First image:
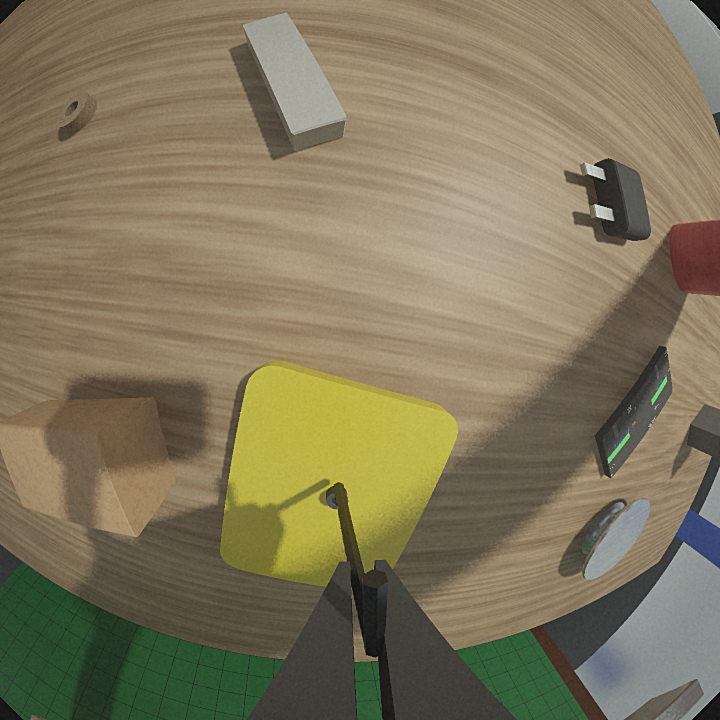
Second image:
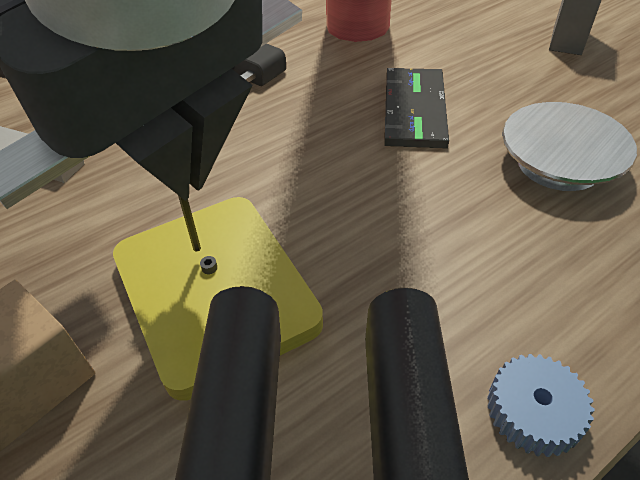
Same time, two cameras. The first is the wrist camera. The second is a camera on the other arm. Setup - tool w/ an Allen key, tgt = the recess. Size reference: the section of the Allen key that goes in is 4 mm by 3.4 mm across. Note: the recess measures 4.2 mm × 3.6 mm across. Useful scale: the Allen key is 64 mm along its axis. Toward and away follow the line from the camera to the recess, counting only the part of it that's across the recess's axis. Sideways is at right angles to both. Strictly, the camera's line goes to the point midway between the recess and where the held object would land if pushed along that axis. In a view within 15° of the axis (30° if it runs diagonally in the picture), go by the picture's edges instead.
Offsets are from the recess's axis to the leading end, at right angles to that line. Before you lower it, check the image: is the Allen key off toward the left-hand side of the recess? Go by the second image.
Yes

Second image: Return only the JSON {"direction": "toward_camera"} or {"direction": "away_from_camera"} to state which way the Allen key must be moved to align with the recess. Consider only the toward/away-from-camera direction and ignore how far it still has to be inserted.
{"direction": "toward_camera"}

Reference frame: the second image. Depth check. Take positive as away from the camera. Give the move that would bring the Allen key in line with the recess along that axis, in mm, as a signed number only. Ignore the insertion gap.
-8

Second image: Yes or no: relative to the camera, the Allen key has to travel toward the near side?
Yes

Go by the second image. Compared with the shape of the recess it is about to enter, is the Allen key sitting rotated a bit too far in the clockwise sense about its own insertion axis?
No

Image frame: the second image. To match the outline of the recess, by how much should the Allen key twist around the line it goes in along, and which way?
Clockwise, 19°.

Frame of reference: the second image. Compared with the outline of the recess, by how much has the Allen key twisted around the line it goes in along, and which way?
Anticlockwise, 19°.

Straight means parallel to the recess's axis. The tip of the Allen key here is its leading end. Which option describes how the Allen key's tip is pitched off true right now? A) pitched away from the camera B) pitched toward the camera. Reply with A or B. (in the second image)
B

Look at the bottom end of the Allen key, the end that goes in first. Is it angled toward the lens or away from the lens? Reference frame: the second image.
toward

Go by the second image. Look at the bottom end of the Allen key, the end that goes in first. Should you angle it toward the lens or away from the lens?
away
